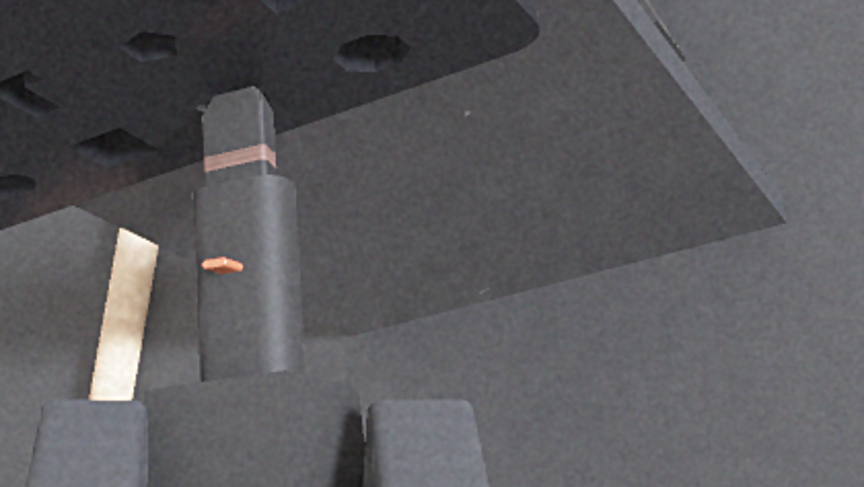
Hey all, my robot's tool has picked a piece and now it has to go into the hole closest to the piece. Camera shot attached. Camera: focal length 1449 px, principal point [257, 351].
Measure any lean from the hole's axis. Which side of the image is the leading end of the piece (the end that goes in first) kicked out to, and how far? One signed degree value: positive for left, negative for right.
-2.0°
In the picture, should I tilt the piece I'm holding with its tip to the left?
Yes
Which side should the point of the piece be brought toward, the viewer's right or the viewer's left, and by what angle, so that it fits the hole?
The viewer's left, 2.0°
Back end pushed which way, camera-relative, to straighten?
Toward the camera.
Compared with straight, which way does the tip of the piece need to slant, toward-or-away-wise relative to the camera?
Away from the camera
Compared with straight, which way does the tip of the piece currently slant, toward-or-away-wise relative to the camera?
Toward the camera
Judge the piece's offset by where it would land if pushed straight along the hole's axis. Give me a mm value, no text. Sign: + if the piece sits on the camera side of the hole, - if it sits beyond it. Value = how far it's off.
2.8
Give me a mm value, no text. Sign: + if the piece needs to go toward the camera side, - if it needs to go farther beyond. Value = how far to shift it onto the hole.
-2.8
